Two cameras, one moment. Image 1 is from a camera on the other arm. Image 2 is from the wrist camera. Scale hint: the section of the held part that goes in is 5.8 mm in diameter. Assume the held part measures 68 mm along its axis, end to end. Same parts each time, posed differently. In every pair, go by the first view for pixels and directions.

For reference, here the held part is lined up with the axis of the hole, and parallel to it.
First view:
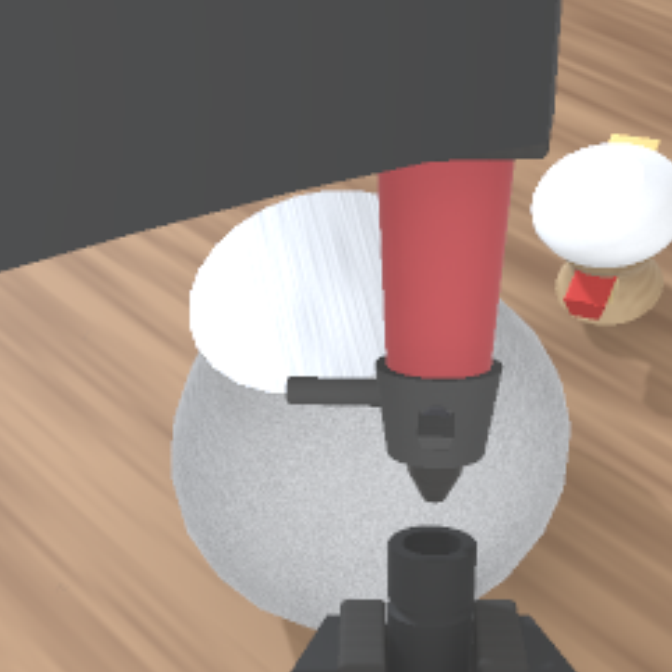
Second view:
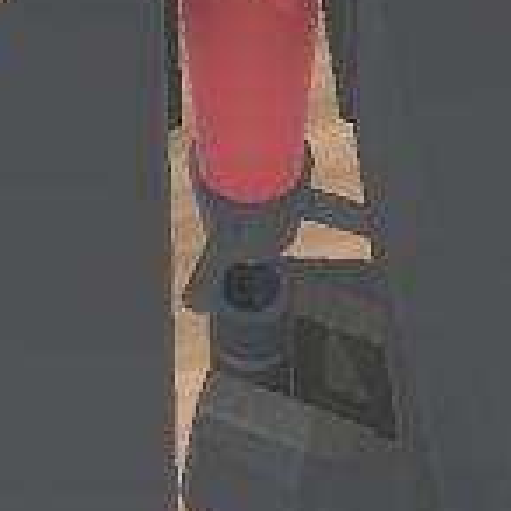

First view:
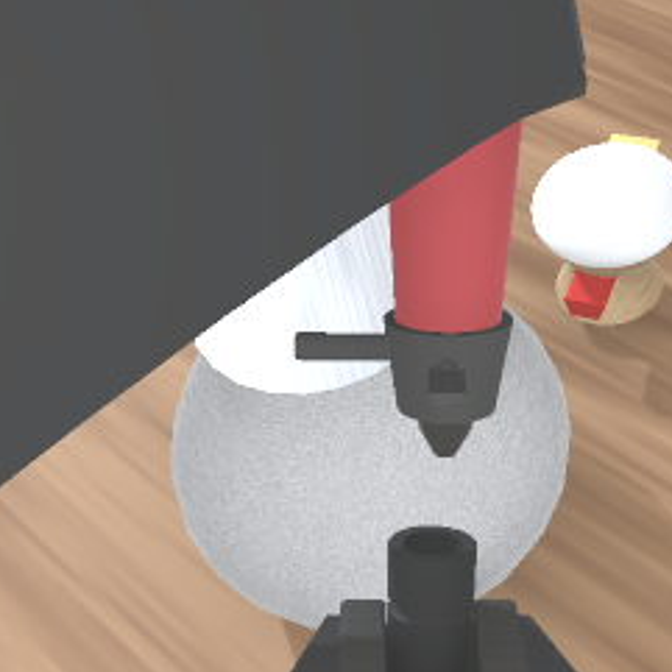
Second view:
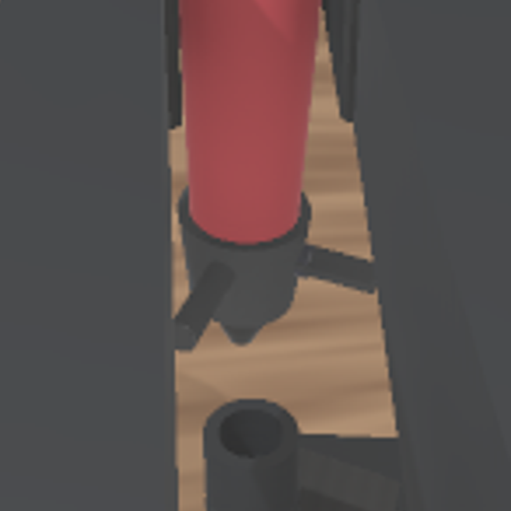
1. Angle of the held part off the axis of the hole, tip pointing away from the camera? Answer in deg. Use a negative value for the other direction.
3

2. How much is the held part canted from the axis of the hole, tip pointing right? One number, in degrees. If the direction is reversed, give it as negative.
1

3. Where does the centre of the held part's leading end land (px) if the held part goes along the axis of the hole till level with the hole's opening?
[441, 538]

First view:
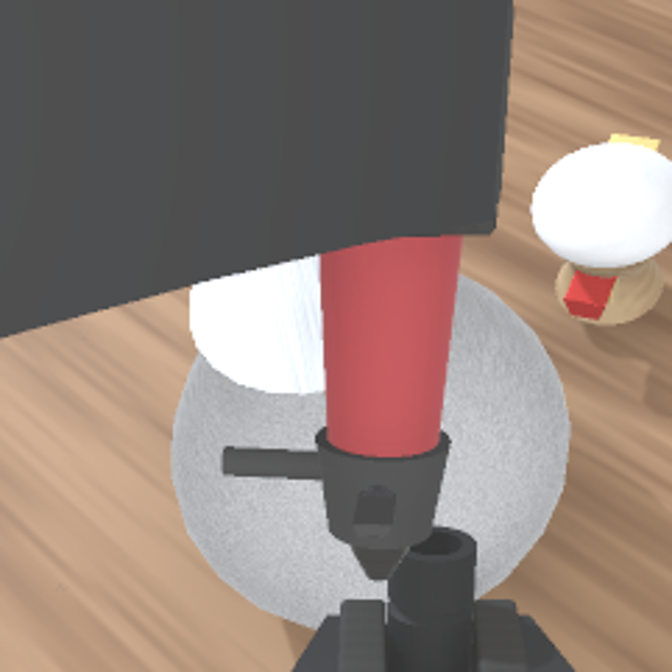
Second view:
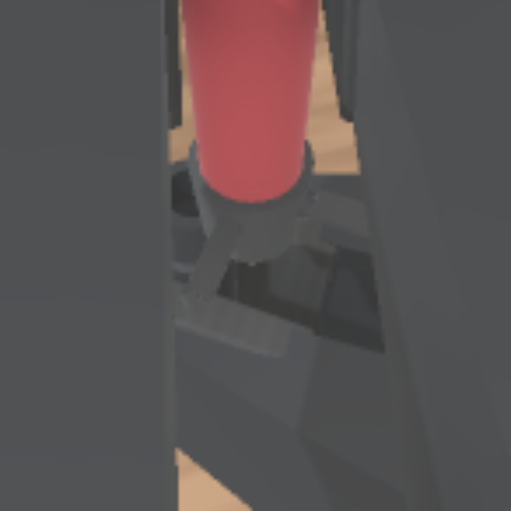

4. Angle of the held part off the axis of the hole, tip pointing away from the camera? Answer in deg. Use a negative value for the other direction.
0

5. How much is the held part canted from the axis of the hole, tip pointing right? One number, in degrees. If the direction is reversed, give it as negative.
-1

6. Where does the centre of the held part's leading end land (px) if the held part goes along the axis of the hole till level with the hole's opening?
[378, 577]
